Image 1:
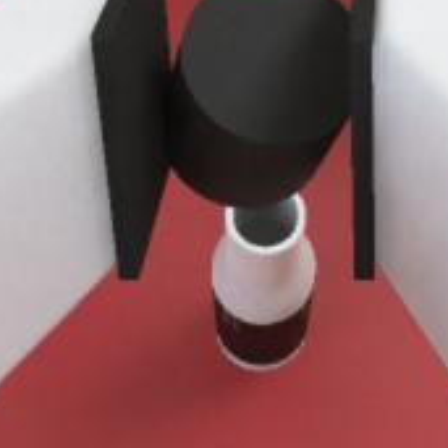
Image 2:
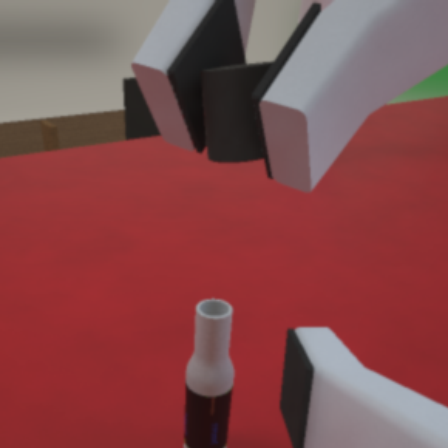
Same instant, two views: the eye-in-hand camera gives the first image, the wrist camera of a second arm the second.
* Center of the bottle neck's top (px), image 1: (265, 215)
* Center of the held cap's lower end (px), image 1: (243, 129)
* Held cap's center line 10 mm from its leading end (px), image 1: (261, 89)
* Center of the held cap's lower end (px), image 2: (243, 155)
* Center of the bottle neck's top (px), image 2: (214, 308)
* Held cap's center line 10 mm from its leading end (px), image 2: (241, 106)
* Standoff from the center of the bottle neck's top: 39.4 mm
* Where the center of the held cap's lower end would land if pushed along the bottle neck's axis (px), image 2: (230, 304)
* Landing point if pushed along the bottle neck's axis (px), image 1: (244, 249)
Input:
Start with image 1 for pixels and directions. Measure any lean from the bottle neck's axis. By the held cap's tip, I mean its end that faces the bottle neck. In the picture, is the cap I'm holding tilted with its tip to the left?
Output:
Yes
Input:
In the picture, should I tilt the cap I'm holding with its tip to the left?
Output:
No
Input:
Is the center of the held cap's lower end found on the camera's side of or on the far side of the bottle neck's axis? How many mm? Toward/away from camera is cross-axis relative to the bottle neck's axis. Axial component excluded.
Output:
4.4 mm to the camera's side
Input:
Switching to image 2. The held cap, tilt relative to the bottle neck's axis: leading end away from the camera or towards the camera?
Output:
Towards
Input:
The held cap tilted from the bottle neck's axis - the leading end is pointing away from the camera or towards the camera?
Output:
Towards
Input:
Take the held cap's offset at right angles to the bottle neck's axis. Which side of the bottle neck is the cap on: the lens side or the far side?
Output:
the far side
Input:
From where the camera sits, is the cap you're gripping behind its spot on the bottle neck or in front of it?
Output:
Behind
